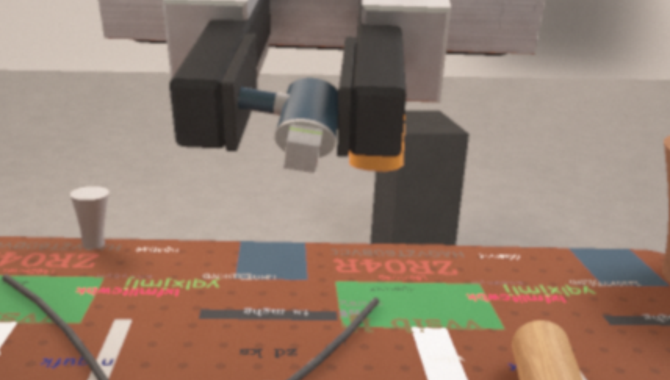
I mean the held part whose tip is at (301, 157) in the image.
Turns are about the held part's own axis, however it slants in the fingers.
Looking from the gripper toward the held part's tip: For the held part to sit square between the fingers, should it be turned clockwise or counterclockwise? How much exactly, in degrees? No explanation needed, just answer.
7° clockwise
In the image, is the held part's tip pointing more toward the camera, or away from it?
Toward
